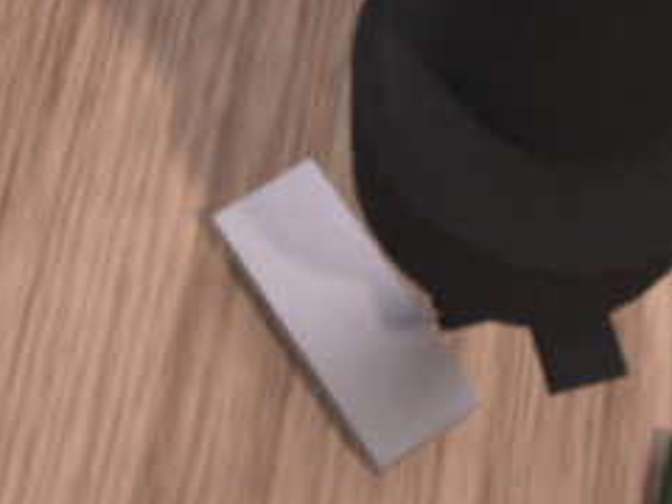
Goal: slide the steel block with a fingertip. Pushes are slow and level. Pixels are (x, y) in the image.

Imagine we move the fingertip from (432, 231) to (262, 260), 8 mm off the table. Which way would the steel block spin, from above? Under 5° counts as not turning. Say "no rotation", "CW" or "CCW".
CCW
